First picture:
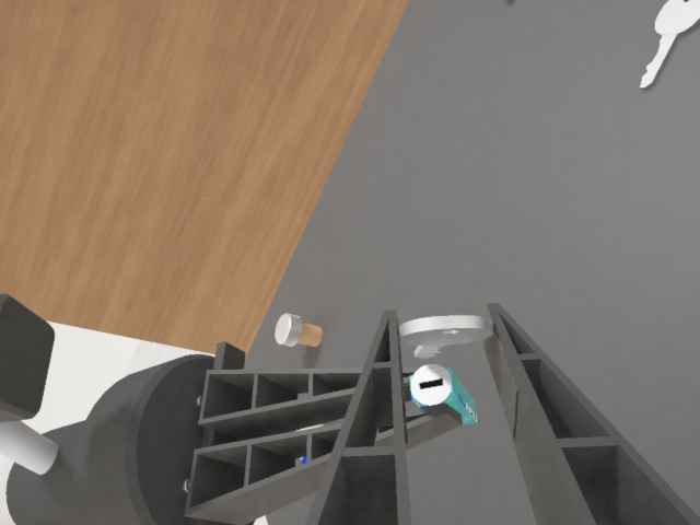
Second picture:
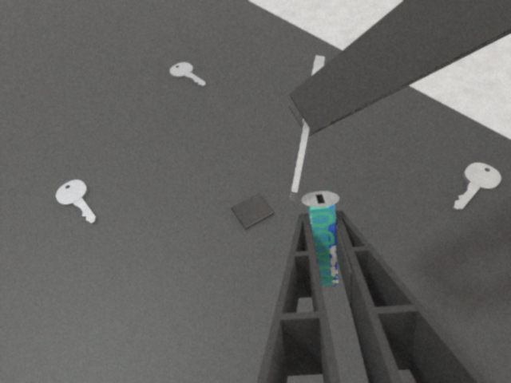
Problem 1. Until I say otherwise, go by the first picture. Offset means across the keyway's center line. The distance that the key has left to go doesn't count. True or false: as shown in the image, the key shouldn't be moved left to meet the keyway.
True
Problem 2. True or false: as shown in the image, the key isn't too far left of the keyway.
False
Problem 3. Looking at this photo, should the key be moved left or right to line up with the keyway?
It should be moved right.
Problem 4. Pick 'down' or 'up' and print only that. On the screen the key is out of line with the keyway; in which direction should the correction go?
down
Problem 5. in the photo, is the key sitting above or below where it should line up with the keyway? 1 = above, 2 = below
1
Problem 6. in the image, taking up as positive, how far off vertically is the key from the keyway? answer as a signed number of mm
+9.9 mm
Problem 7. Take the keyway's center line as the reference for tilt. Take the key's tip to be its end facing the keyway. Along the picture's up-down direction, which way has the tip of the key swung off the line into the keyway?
Upward
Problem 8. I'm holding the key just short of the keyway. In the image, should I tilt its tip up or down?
Down
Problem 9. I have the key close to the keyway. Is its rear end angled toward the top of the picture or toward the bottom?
Bottom
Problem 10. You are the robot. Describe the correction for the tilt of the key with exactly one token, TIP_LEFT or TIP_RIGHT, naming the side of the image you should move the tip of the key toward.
TIP_RIGHT
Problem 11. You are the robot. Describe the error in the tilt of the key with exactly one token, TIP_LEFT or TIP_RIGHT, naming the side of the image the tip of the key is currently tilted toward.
TIP_LEFT
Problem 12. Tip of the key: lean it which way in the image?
Right
